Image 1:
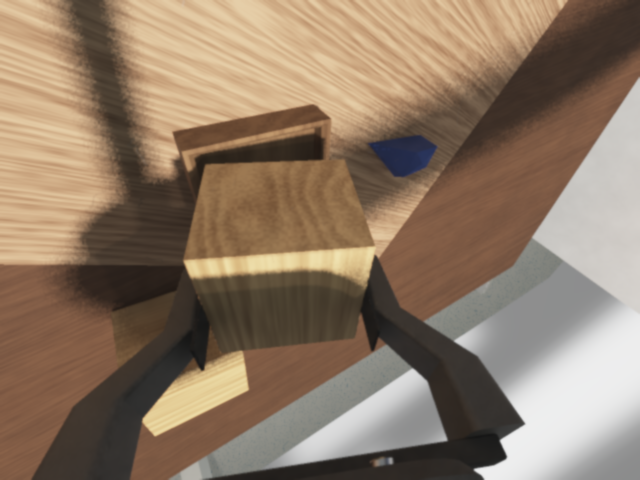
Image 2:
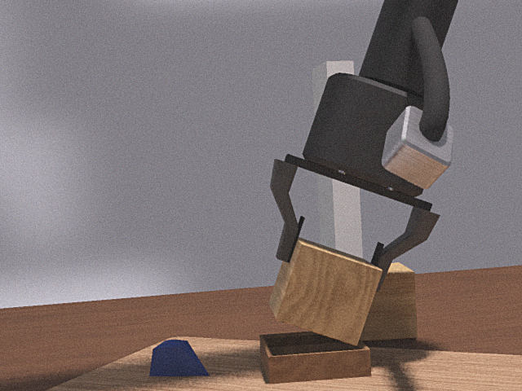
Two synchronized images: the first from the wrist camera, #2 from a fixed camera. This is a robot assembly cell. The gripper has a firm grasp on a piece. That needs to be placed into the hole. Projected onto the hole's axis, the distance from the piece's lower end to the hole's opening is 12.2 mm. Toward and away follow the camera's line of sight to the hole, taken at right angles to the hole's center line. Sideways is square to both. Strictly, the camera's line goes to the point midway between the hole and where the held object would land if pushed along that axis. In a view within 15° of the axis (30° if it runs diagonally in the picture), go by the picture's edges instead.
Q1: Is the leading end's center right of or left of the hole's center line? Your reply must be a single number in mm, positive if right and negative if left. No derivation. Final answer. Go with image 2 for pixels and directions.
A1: -0.2
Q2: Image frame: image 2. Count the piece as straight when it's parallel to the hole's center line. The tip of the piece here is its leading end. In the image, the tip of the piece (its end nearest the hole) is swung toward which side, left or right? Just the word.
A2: left
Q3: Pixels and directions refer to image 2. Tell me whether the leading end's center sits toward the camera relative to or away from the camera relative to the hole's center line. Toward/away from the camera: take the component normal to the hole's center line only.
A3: away
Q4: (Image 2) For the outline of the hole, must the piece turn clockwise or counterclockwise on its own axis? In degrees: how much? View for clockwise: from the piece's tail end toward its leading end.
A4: counterclockwise, 0.5°
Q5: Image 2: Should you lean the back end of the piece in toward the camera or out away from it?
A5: toward
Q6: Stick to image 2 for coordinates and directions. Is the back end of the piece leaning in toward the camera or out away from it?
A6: away
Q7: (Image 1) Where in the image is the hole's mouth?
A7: [270, 196]
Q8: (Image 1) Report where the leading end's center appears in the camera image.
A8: [280, 214]
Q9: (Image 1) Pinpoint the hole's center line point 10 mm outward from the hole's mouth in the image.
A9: [278, 208]
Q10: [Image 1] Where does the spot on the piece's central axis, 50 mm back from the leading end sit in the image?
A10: [286, 302]
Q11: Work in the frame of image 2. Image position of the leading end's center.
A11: [310, 323]
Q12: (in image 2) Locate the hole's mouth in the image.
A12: [311, 341]
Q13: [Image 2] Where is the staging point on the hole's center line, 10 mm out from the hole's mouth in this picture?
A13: [310, 327]
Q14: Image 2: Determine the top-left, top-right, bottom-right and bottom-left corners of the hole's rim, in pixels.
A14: [265, 335], [344, 329], [362, 348], [273, 355]
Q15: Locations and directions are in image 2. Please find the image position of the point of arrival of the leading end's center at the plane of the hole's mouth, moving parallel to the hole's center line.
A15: [311, 341]
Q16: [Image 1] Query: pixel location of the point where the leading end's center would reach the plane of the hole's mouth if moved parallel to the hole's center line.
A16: [270, 199]
